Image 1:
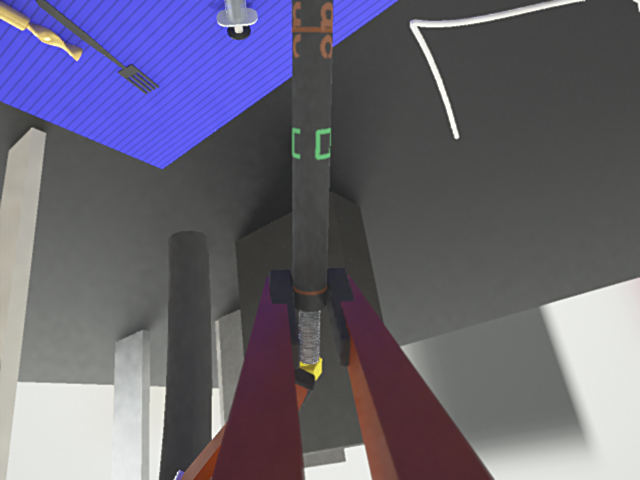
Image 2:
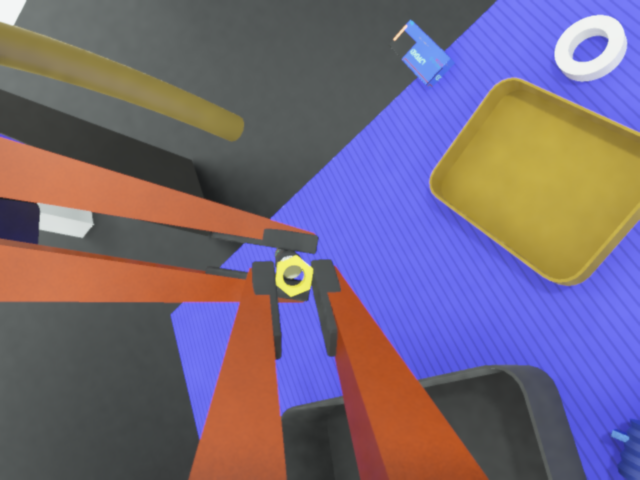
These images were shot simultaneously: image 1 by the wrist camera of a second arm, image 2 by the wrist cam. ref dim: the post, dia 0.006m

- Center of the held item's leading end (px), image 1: [302, 359]
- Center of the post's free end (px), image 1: [309, 359]
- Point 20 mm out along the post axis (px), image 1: [308, 414]
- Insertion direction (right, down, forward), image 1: [0.01, -0.93, -0.36]
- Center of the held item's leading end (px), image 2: [292, 274]
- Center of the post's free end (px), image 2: [291, 268]
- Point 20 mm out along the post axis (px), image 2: [294, 272]
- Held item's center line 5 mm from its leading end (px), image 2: [294, 276]
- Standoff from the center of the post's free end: 0.4 mm
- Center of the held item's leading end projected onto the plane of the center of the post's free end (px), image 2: [292, 274]
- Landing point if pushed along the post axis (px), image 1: [302, 357]
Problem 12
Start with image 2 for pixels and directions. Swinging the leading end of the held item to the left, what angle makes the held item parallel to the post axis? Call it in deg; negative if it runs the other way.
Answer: -3
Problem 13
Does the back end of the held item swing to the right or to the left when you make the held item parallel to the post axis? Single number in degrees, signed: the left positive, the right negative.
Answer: 3
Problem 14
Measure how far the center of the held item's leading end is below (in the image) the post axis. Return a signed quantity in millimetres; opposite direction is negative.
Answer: 1.9
